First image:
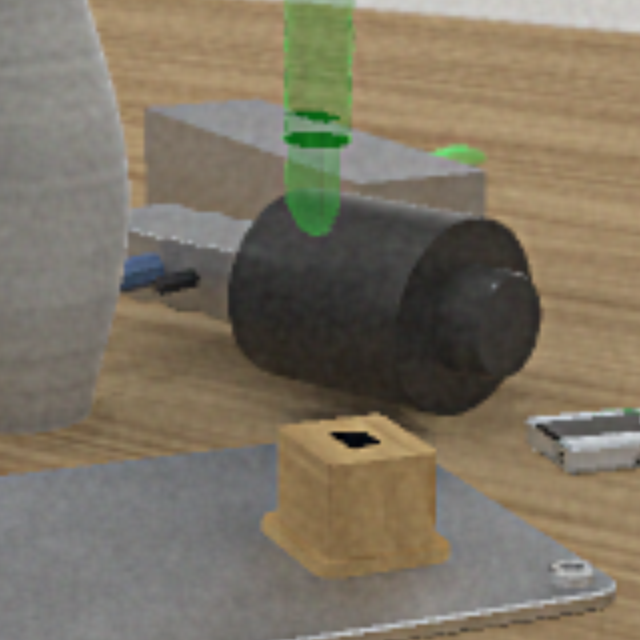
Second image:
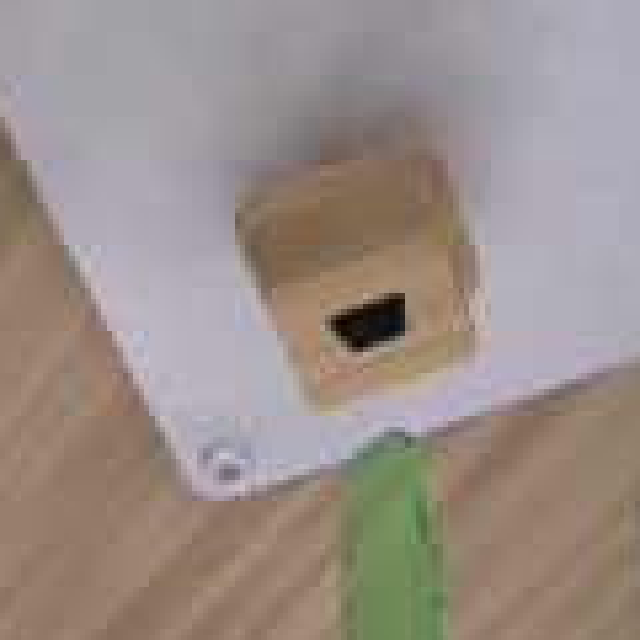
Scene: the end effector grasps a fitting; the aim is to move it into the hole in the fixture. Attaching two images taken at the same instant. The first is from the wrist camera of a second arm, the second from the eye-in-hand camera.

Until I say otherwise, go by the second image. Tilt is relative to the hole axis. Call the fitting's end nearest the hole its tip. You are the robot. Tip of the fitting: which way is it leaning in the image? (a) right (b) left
a

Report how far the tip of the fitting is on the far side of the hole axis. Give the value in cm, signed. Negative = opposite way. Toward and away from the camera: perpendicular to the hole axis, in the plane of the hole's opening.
-0.6

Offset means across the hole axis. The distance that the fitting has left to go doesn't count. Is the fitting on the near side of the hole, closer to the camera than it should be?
Yes

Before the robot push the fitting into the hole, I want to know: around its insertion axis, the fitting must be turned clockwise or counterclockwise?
Clockwise

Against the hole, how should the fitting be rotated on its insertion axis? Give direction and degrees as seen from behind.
Clockwise 16°
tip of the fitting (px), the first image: [314, 231]
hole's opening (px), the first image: [356, 438]
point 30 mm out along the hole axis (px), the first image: [359, 209]
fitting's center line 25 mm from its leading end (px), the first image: [319, 28]
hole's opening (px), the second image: [372, 324]
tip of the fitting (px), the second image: [385, 444]
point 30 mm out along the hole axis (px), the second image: [406, 511]
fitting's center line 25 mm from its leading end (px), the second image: [394, 634]
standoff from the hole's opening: 2.8 cm
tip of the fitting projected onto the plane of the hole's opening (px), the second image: [355, 275]
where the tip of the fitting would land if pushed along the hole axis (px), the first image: [313, 443]

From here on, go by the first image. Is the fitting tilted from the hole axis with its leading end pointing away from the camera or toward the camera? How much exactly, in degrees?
away, 4 deg

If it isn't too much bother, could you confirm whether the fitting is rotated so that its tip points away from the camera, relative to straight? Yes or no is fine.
Yes

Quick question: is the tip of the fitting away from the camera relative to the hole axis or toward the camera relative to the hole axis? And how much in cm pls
toward, 0.2 cm

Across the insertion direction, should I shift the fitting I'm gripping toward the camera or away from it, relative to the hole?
I should shift it away from the camera.
